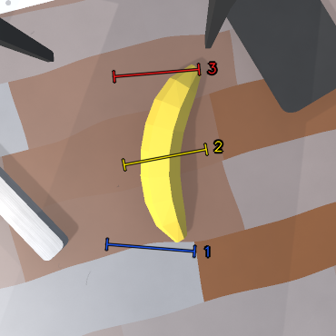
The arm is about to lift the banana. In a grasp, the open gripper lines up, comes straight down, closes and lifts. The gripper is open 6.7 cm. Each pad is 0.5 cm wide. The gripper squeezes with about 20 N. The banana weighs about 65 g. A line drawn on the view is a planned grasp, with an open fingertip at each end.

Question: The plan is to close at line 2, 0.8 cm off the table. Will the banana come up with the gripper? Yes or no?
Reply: Yes
